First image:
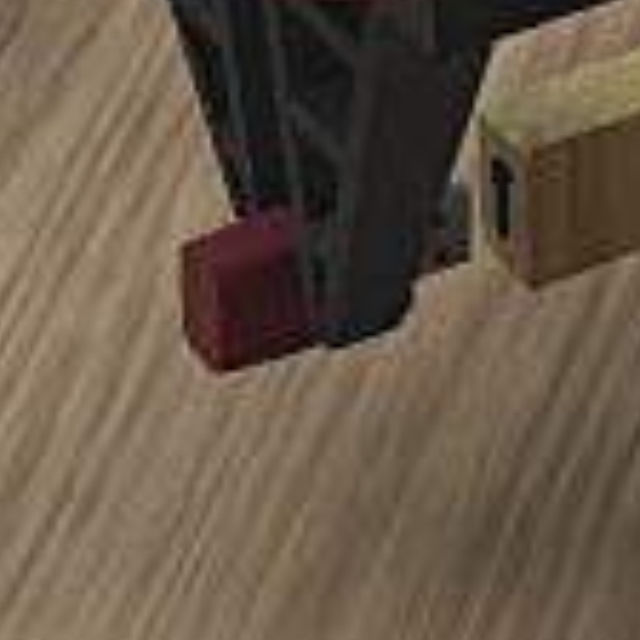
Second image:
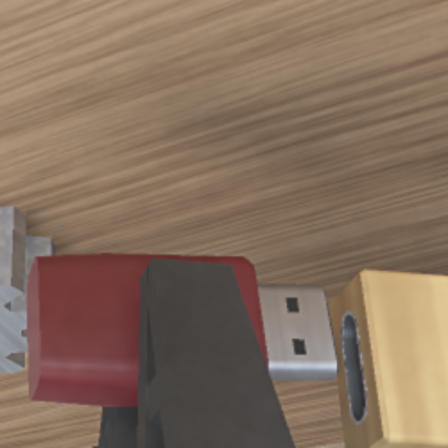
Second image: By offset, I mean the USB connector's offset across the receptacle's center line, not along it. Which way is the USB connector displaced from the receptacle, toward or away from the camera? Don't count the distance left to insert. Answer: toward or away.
toward

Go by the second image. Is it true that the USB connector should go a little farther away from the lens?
Yes

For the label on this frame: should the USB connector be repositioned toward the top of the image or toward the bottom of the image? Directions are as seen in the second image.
Bottom

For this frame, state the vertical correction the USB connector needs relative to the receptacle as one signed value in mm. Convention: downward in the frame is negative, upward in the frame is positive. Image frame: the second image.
-2.7 mm

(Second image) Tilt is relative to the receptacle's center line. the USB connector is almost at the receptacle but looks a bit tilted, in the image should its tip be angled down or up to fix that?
its tip should be angled down.

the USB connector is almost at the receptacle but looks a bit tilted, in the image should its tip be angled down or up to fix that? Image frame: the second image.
its tip should be angled down.
